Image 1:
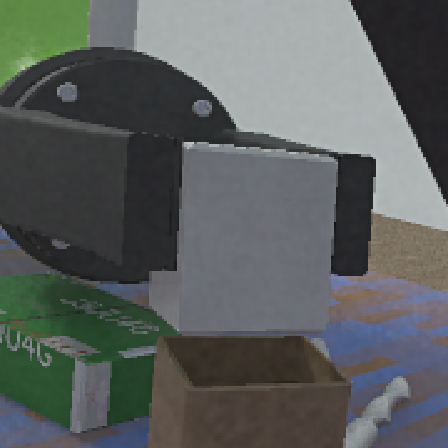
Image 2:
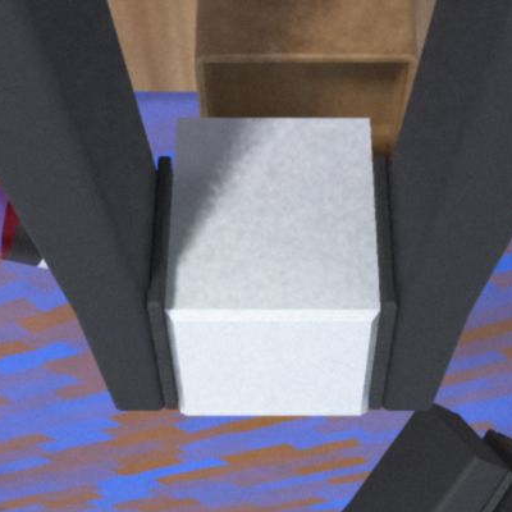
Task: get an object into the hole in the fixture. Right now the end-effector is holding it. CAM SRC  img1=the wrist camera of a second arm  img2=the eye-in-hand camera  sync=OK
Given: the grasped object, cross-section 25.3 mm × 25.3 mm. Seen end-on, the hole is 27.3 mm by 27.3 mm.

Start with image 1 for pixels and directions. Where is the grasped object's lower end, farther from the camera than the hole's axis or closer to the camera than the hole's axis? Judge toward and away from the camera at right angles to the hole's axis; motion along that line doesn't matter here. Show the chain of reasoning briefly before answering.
Image 1: leading end at [235, 322], hole at [253, 359]
Image 2: leading end at [273, 175], hole at [304, 124]
Let g be the gap along the axis, d the offset away from image 1's camera, and s the offset to the right in image 1
s ≈ -3.8 mm
In image 1 it looks 6.4 mm out along the axis: 0.95 g + 0.32 d = 6.4
In image 2 it looks 7.0 mm out along the axis: 0.81 g - 0.56 d + 0.18 s = 7.0
Solving: g = 7.6 mm, d = -2.7 mm
Answer: closer

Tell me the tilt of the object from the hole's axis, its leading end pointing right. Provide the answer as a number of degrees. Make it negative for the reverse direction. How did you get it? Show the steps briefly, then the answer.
Leading end at [235, 322]
30 mm back along its center line: [245, 159]
If it were straight, that would be at [251, 161]
The difference has a component of 6.5 px left
At about 5.89 px/mm, that's 6.5 / 5.89 = 1.1 mm
Its back end leans asin(1.1 / 30) = 2° that way, so its leading end points right
Answer: +2

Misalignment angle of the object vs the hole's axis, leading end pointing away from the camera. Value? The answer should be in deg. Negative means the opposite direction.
-6

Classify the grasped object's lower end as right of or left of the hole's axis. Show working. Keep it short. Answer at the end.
Leading end at [235, 322], hole at [253, 359]
Gap along the axis ≈ 7.7 mm
Pushed straight in, it lands at [231, 362]
Its miss has a component of 21.4 px left
Scale that way ≈ 5.61 px/mm
Offset = 21.4 / 5.61 = 3.8 mm
Answer: left

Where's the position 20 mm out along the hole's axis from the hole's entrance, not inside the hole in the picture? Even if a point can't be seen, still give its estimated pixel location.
[264, 256]

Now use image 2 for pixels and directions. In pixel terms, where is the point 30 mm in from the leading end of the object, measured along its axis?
[273, 357]

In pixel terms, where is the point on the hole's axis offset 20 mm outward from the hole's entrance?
[306, 246]

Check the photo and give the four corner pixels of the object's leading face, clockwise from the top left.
[185, 117], [361, 117], [352, 226], [196, 226]

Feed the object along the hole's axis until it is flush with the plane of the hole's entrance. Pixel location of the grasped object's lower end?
[273, 130]

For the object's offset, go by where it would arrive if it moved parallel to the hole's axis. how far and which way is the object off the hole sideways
4.4 mm left

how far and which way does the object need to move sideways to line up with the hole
4.4 mm right
